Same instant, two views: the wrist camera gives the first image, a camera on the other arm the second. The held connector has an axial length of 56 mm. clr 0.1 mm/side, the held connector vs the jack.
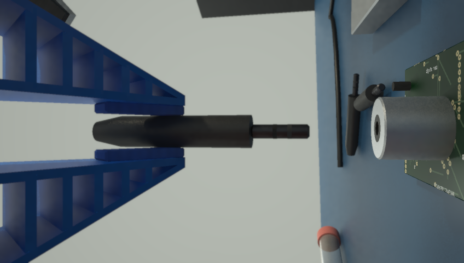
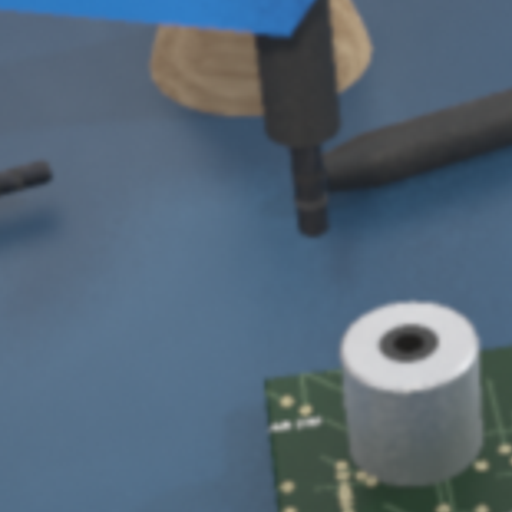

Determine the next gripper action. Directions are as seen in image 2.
Move the held connector 9.5 mm right. Then guide it straight in.
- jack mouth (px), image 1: (377, 128)
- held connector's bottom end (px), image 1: (309, 131)
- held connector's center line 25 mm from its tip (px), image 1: (208, 131)
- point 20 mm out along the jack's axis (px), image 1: (297, 128)
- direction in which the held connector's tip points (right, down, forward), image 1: [0.98, 0.00, -0.19]
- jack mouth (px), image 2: (408, 343)
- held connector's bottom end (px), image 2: (314, 231)
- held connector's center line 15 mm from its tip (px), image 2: (302, 118)
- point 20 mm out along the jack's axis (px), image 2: (398, 203)
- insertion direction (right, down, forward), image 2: [0.01, 0.83, 0.56]
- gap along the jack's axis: 17.2 mm
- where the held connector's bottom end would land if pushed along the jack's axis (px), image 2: (326, 351)
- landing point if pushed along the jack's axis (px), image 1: (386, 131)
